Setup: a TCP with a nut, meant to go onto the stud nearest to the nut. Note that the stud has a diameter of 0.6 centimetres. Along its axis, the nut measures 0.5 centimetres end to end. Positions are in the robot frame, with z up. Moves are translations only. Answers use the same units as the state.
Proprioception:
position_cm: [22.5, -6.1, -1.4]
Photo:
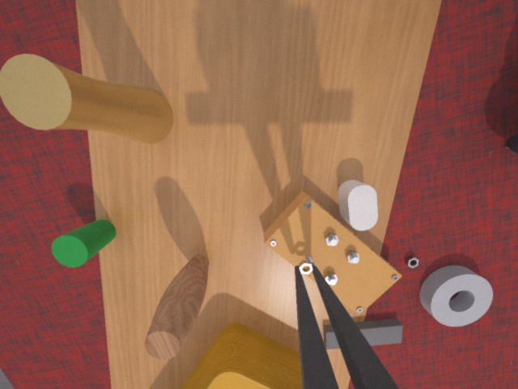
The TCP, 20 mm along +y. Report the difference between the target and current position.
[0.0, 2.0, 0.0]

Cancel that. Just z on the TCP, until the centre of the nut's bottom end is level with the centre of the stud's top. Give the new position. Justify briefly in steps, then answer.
Now at [22.5, -6.1, -1.4]
Move by [0.0, 0.0, -0.1]
x: 22.5 + 0.0 = 22.5
y: -6.1 + 0.0 = -6.1
z: -1.4 - 0.1 = -1.5
=> [22.5, -6.1, -1.5]
